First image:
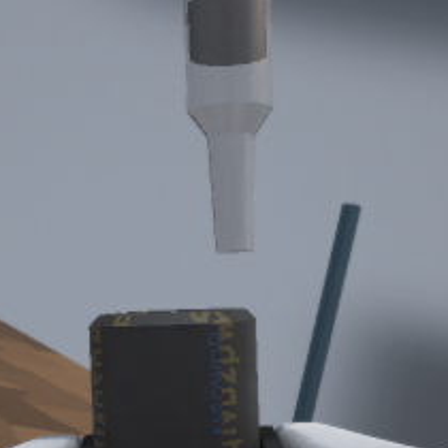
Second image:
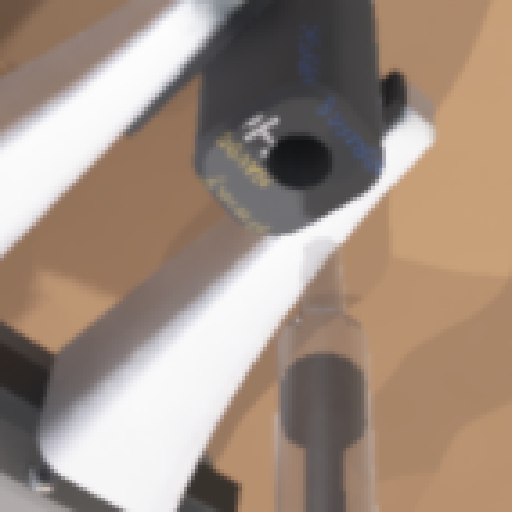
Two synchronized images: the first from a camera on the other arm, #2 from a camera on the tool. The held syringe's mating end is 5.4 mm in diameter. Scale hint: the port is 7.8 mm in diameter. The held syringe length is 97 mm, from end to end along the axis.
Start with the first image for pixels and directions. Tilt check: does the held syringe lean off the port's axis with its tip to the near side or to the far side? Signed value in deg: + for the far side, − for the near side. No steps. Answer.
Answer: 0.0
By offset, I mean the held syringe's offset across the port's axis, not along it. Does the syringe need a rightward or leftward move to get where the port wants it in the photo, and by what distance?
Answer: Leftward, 7 mm
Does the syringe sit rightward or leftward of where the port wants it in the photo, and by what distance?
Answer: Rightward, 7 mm
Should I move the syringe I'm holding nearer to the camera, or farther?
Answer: I should move it farther.
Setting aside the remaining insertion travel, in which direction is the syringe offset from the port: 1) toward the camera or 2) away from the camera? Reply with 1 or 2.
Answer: 1
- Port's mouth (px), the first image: [175, 311]
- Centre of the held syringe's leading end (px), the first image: [234, 251]
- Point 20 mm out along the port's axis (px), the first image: [169, 141]
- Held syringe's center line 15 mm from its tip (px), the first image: [230, 119]
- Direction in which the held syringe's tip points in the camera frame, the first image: [0.04, 1.00, 0.05]
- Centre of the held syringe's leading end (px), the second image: [321, 250]
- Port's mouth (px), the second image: [299, 162]
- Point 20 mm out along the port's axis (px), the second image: [299, 274]
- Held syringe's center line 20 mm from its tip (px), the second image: [323, 369]
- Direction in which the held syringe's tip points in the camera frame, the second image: [-0.01, -0.73, 0.68]
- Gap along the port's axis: 7 mm
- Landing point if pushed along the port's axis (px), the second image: [320, 215]
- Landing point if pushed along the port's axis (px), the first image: [236, 309]
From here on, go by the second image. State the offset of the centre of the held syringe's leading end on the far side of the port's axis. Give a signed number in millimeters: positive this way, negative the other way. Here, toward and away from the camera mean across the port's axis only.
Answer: 8
